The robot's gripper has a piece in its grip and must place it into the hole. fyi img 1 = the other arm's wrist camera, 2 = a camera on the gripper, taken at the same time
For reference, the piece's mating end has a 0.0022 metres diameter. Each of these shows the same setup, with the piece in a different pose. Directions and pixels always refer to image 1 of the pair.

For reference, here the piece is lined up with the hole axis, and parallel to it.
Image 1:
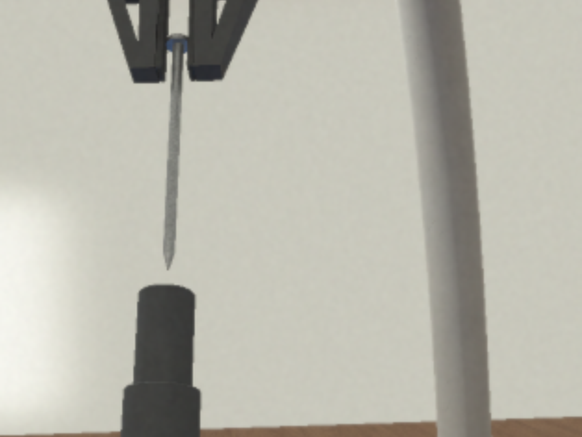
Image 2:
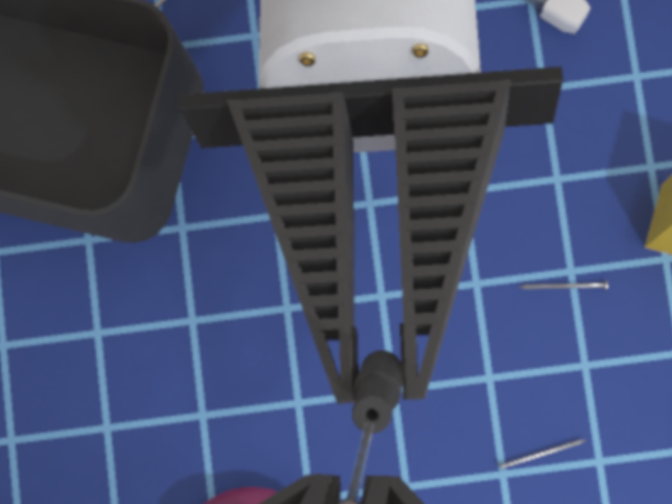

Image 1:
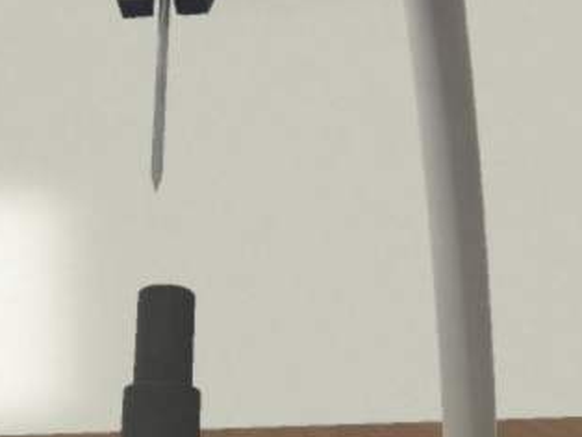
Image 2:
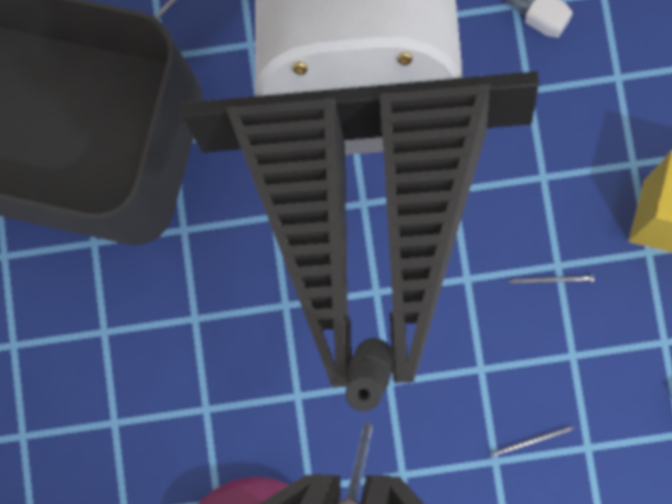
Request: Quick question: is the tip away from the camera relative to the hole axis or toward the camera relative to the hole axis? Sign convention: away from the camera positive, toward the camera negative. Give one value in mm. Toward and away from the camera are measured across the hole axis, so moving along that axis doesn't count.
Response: 1.3
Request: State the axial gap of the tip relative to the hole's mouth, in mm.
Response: 20.1 mm

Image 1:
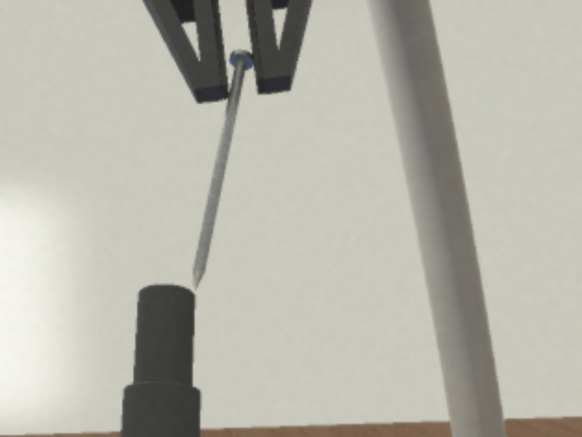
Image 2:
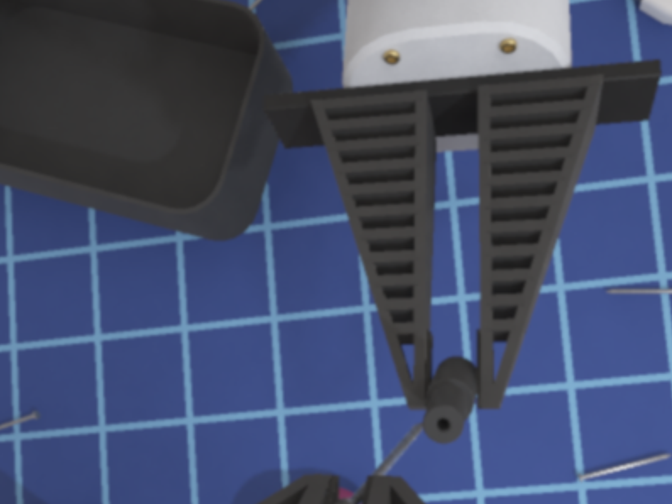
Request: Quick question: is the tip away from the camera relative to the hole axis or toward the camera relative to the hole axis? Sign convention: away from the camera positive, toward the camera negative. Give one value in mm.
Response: -1.1
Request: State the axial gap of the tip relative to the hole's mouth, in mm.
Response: 0.6 mm

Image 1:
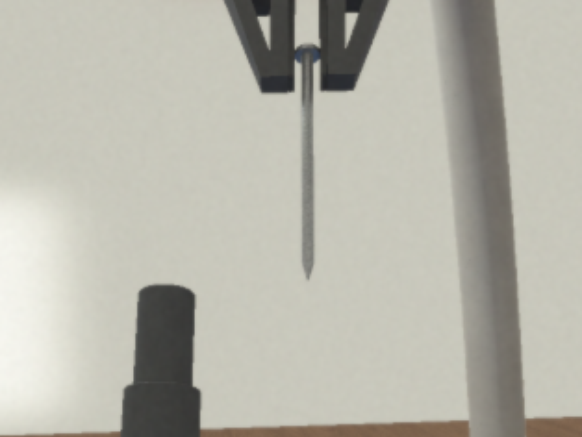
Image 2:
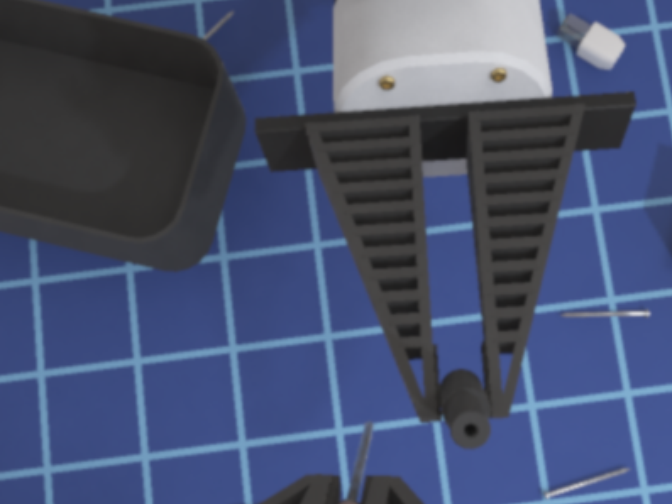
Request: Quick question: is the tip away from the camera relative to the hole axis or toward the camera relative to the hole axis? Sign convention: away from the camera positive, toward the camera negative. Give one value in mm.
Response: -4.3
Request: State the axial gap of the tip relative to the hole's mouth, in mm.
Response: 1.2 mm

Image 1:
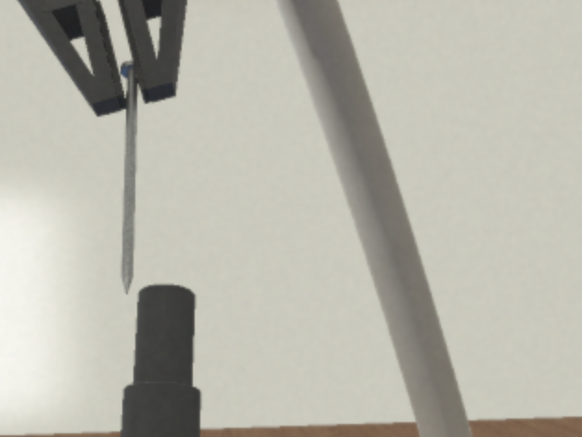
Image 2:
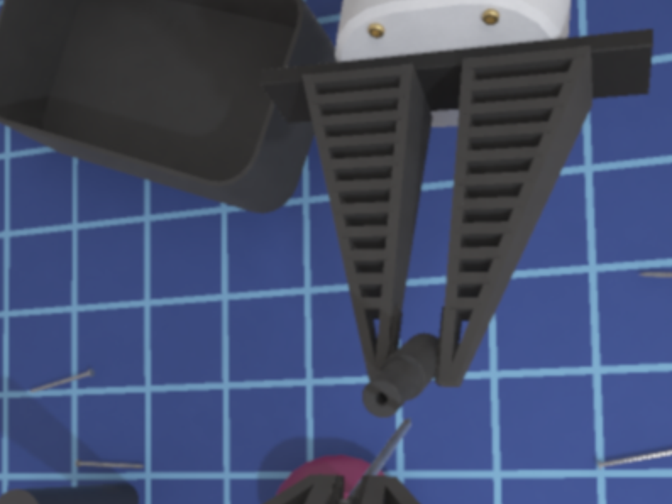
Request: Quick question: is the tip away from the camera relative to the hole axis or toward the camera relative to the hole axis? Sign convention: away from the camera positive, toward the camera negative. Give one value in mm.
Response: 5.0
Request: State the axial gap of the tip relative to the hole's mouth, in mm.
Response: 1.2 mm
